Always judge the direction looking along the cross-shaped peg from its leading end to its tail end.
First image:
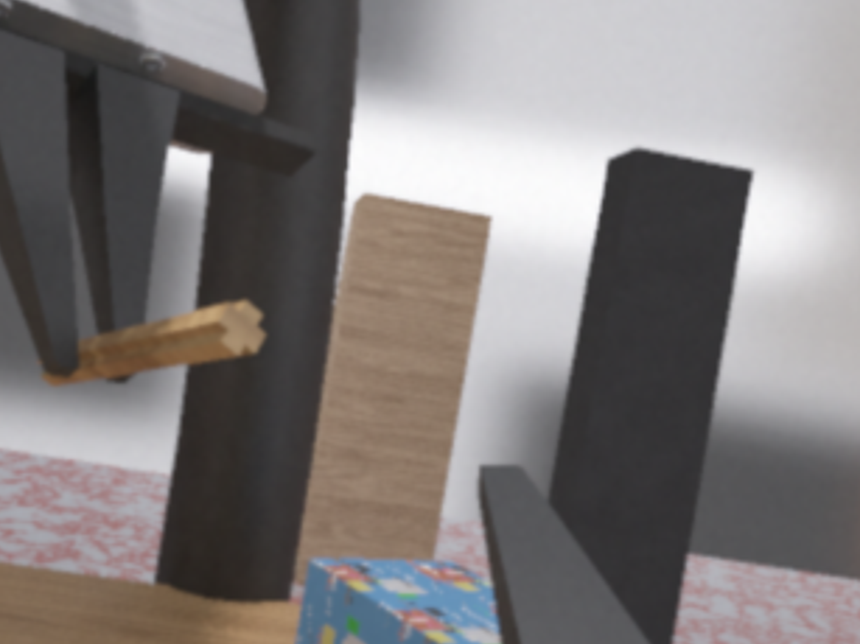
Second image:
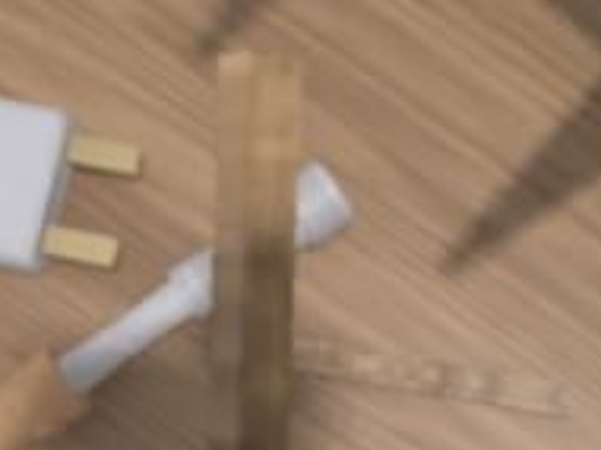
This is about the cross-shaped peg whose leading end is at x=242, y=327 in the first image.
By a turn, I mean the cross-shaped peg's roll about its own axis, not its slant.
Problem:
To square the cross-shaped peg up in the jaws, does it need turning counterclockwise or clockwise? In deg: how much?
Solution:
31° counterclockwise

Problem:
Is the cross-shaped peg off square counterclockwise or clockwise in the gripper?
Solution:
Clockwise
